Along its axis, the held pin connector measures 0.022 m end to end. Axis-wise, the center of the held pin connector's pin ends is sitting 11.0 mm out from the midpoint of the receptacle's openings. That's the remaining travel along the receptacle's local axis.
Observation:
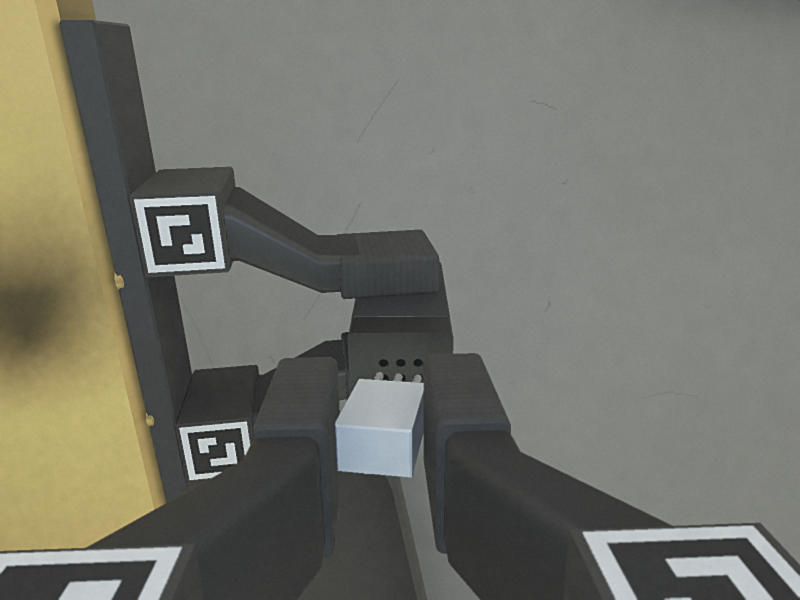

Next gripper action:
Swing the held pin connector's back end 9° right and 6° to the far side, pivoting on its tip. Move the held pin connector 3.5 mm to the far side. Then guide it straight in.

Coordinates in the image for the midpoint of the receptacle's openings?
(400, 371)

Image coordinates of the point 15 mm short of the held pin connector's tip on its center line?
(382, 426)

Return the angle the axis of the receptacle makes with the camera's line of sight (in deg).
31

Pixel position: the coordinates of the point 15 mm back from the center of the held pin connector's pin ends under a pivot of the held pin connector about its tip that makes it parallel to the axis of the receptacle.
(397, 435)

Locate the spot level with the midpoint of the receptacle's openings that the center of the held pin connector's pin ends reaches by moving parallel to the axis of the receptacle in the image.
(399, 356)
